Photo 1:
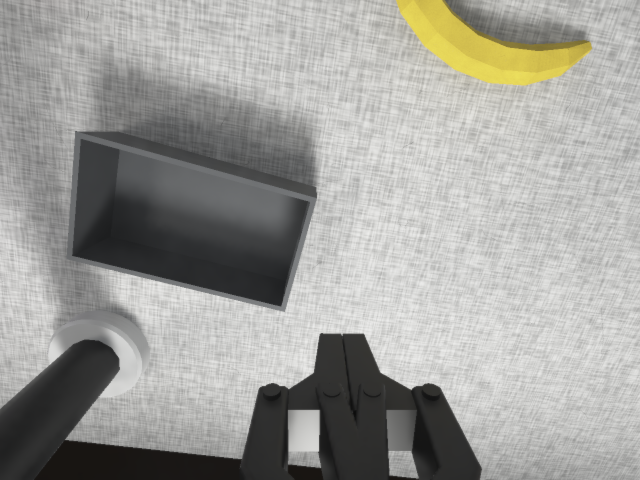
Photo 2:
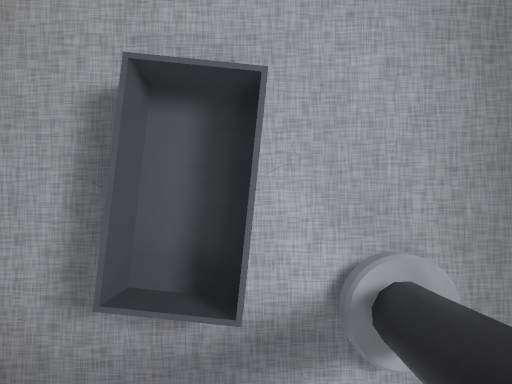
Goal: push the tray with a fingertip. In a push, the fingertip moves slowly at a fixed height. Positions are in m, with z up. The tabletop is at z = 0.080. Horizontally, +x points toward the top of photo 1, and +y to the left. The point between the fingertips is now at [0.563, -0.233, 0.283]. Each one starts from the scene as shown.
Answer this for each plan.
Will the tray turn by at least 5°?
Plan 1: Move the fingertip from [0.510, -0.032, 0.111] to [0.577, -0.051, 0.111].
Yes.
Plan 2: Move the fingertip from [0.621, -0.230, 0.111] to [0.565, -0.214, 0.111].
Yes.
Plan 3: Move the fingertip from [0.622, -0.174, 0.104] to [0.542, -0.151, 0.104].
Yes.
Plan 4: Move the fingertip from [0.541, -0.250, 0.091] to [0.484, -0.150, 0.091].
Yes.
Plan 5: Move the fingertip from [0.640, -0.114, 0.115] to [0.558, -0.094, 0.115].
Yes.
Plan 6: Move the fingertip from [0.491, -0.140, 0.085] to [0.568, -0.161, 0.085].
Yes.
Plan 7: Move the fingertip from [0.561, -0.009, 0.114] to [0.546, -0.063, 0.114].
Yes.
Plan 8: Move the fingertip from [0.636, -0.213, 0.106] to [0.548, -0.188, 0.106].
Yes.
